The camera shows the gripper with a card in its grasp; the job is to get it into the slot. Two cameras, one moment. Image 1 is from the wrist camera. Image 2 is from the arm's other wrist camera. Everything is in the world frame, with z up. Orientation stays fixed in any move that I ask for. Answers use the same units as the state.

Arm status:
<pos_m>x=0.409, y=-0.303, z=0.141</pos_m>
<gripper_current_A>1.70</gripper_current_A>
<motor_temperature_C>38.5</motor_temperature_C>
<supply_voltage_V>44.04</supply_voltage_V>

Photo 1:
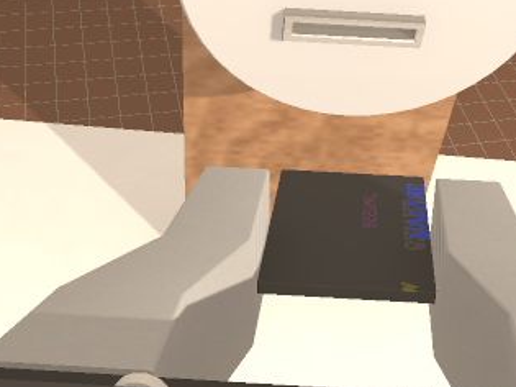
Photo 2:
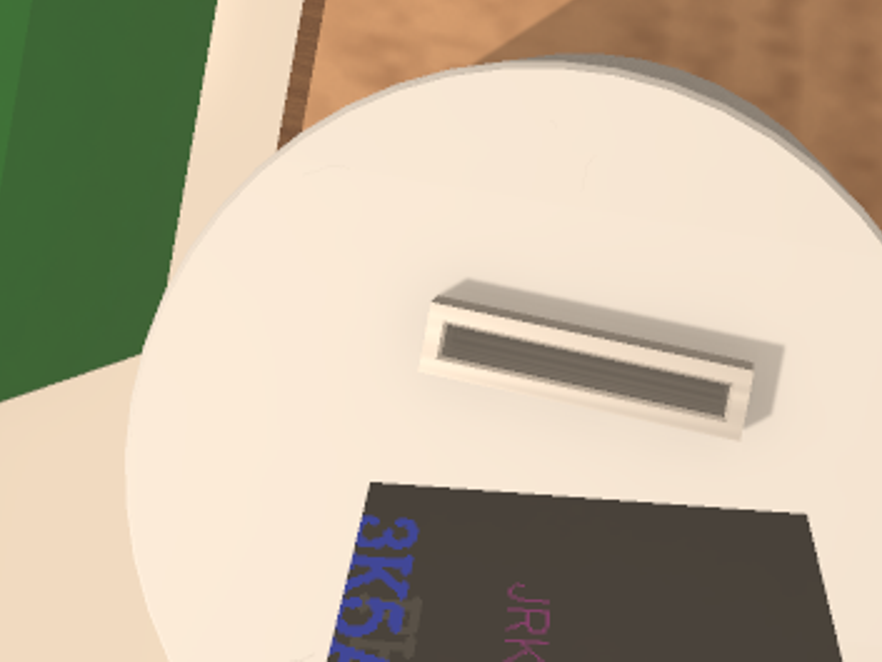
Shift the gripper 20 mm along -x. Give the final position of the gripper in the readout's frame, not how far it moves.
x=0.389, y=-0.303, z=0.141
